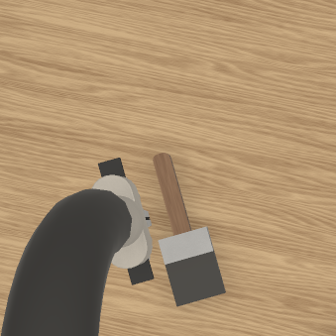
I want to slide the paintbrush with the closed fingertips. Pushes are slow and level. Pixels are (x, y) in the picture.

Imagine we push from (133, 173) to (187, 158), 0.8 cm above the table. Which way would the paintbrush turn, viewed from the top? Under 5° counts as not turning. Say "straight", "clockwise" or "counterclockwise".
clockwise
